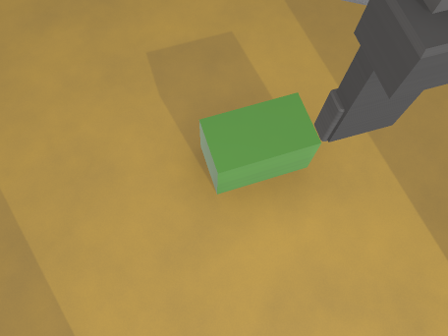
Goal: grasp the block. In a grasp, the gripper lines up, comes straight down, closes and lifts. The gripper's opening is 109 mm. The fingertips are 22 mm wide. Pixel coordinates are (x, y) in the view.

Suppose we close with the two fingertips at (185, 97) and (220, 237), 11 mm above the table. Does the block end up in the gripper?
Yes.
